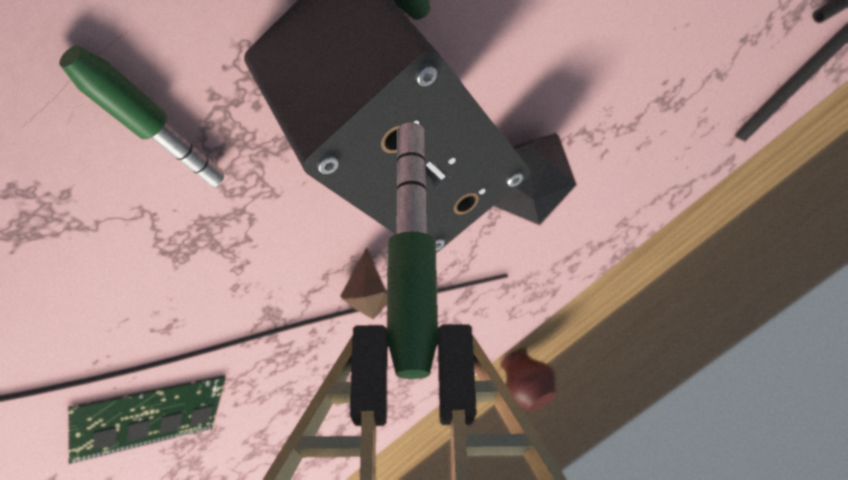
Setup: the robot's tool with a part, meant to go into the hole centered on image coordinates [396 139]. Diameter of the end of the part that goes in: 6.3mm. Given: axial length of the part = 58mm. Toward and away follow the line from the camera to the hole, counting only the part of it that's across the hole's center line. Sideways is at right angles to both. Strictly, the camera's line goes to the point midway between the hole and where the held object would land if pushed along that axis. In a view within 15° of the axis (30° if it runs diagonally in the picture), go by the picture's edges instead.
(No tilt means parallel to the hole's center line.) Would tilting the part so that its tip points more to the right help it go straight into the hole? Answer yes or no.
no
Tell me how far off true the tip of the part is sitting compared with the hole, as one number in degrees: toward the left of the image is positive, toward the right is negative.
-28°
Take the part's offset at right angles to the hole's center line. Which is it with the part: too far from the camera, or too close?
Too close to the camera, 11.5 mm.
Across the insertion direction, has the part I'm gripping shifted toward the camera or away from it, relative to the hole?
It has shifted toward the camera.
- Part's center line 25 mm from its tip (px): [411, 222]
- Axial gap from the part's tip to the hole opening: 10.4 mm
